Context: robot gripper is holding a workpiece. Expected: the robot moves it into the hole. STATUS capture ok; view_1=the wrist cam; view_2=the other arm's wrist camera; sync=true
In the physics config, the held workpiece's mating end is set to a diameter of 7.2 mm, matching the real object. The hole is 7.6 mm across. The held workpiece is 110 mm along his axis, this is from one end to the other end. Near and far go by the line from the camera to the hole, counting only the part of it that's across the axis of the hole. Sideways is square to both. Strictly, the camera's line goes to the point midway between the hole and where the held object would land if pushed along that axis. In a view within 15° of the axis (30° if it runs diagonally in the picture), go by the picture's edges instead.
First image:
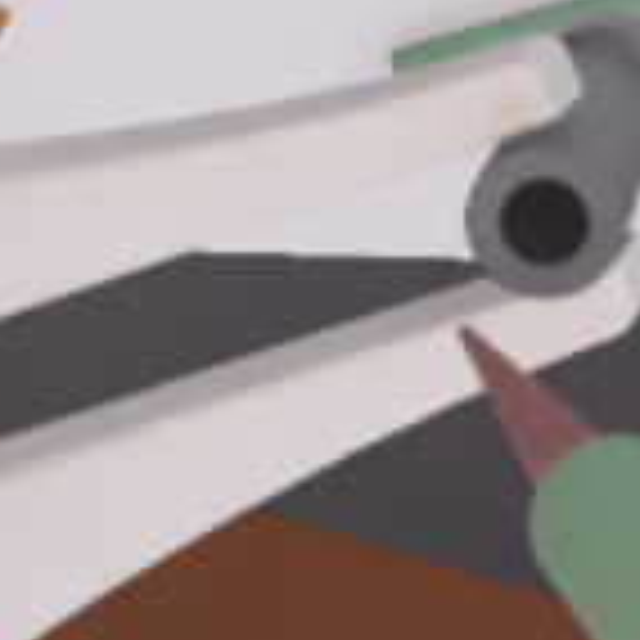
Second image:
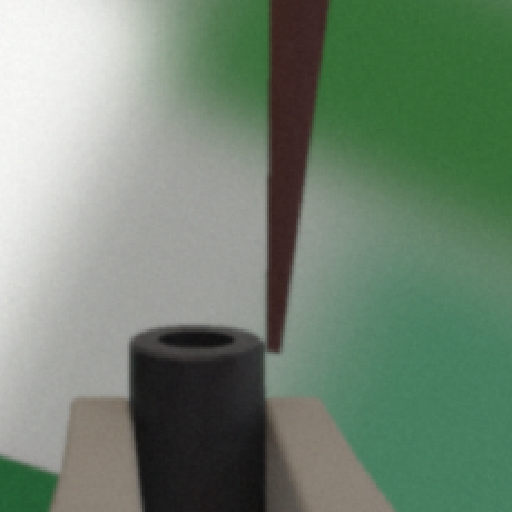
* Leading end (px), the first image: (465, 333)
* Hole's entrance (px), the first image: (544, 222)
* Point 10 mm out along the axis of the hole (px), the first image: (529, 253)
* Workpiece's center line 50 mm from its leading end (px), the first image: (632, 541)
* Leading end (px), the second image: (273, 352)
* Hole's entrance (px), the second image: (196, 339)
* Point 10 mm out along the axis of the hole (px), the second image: (195, 239)
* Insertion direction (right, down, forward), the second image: [0.01, 1.00, 0.03]
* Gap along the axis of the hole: 1.0 mm
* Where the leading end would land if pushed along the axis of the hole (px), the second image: (273, 363)
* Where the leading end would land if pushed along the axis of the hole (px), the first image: (467, 329)
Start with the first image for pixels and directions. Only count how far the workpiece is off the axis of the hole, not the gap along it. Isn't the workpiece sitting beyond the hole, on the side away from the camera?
Yes
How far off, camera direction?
11.2 mm too far from the camera.
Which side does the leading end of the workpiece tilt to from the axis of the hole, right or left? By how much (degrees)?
Left, 19 degrees
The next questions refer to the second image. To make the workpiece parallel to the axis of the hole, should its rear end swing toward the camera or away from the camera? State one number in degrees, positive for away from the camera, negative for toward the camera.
-20
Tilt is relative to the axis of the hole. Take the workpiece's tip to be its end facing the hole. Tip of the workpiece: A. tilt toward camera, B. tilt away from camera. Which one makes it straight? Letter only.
B
